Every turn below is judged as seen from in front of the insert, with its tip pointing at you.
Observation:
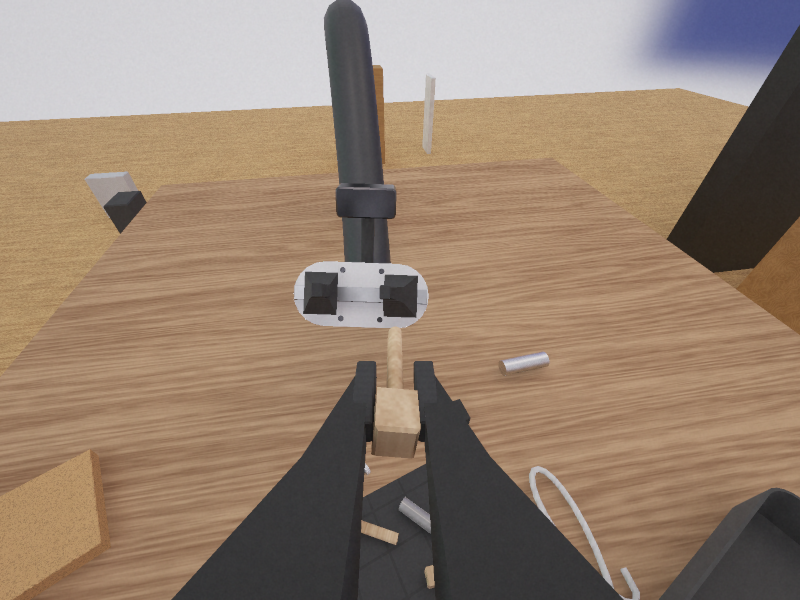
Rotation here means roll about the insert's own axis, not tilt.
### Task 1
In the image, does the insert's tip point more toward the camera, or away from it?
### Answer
Away

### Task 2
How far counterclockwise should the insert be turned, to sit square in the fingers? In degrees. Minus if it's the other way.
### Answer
-7
